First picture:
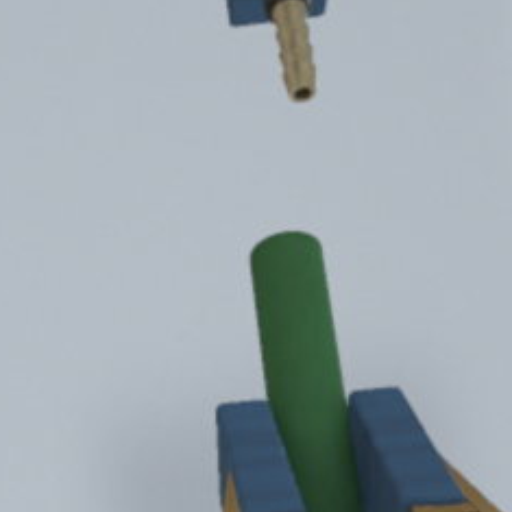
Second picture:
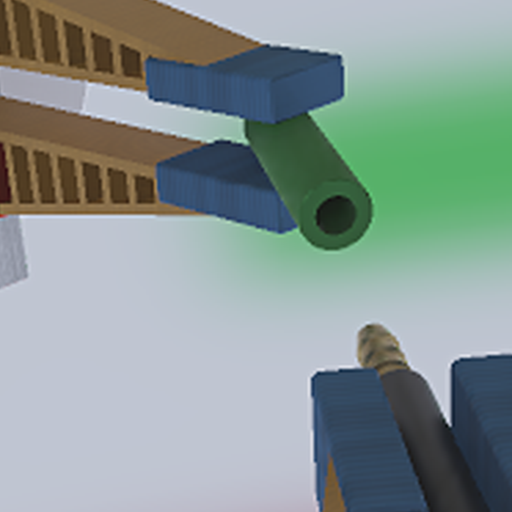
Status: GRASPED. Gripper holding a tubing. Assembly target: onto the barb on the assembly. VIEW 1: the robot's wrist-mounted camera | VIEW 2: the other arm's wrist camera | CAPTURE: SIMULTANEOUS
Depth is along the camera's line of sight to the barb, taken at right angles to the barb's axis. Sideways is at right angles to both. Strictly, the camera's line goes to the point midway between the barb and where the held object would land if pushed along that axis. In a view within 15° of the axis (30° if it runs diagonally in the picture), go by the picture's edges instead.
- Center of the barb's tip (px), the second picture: (373, 339)
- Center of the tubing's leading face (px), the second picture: (336, 215)
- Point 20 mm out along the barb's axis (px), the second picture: (347, 280)
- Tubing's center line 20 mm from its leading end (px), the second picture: (306, 171)
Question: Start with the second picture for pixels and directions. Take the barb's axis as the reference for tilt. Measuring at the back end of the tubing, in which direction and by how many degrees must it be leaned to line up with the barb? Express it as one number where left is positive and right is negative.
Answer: -4°
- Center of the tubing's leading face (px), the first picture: (285, 252)
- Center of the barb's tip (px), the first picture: (302, 93)
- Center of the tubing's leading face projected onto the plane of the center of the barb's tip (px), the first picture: (261, 97)
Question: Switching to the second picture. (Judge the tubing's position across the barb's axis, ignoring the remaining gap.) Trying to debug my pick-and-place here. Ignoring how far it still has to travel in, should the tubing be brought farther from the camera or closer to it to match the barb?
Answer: Farther
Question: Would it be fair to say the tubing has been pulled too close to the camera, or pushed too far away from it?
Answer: pulled
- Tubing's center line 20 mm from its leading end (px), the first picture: (301, 367)
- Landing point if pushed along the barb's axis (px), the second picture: (370, 291)
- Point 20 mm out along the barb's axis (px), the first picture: (320, 200)
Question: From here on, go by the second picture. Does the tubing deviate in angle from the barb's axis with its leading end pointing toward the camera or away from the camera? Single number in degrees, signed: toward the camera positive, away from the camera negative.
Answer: -3
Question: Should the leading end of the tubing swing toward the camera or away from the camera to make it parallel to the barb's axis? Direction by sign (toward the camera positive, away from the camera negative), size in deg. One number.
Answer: 3
